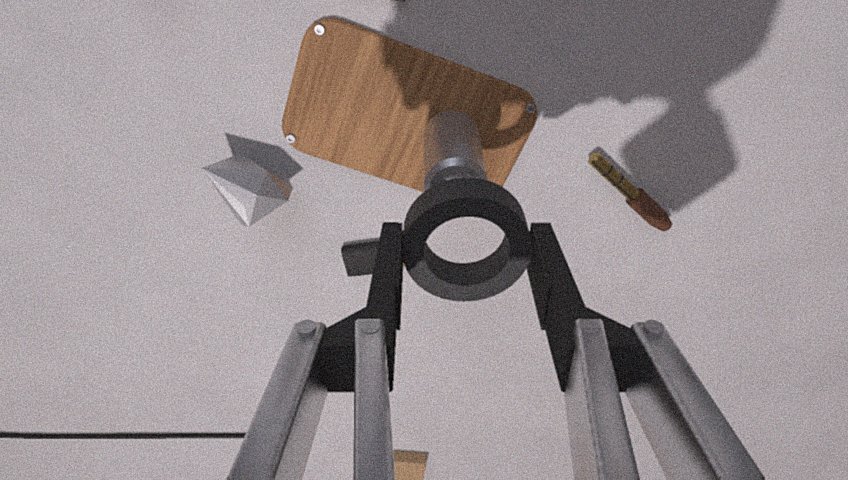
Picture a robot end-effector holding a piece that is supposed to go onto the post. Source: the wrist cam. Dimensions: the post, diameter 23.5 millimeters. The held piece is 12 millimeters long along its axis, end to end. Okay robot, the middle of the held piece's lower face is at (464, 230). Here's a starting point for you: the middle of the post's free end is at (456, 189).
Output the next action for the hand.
Shift the piece 1.5 mm left. Then push it straight on.
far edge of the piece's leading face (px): (469, 278)
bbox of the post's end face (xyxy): [429, 165, 483, 212]
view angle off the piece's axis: 35°
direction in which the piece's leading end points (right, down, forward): [0.00, -0.58, 0.82]
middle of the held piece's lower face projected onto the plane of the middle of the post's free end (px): (460, 190)
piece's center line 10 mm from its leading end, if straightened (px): (466, 248)
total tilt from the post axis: 0°
